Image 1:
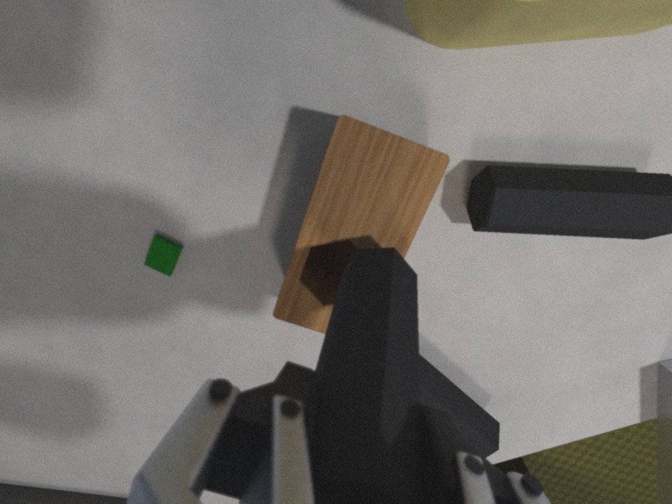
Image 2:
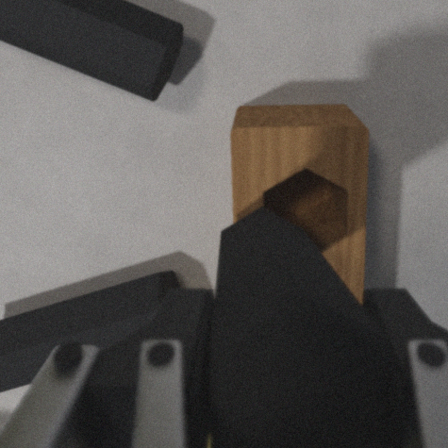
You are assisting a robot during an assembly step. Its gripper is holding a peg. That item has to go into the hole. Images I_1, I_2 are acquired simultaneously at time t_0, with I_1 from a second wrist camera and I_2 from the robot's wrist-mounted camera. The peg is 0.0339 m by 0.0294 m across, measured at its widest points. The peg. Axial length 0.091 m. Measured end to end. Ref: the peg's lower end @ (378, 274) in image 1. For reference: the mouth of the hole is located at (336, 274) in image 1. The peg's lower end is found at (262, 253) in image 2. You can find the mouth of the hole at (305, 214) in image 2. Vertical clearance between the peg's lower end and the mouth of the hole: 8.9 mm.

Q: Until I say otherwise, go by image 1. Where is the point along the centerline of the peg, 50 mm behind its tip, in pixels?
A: (366, 367)
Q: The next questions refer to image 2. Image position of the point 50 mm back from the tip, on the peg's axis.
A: (276, 305)
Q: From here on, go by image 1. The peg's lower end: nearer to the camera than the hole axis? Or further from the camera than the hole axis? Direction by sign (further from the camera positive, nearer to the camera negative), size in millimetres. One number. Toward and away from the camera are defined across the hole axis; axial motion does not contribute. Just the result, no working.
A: -3
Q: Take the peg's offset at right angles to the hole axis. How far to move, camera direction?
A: 3 mm away from the camera.
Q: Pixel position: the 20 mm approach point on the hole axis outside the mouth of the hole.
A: (334, 293)
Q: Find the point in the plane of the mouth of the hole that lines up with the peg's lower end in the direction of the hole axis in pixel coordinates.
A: (376, 266)
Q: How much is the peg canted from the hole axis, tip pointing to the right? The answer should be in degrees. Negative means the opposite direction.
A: 10.2
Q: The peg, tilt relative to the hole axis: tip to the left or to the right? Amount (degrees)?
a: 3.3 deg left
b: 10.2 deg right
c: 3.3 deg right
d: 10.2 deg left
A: b
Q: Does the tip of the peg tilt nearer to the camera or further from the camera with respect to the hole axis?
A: nearer
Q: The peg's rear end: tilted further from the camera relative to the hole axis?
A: yes
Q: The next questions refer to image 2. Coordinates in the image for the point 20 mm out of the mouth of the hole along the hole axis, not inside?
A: (311, 241)
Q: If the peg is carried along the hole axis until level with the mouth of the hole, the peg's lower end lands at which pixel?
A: (261, 240)
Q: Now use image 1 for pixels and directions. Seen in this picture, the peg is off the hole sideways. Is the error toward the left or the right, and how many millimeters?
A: Toward the right, 19 mm
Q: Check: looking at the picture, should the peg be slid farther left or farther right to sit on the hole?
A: Farther left
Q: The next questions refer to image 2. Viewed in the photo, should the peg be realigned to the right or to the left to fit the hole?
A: Right
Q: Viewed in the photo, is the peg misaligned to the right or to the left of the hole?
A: Left
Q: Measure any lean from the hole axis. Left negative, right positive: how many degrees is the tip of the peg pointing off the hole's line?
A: -5.5°
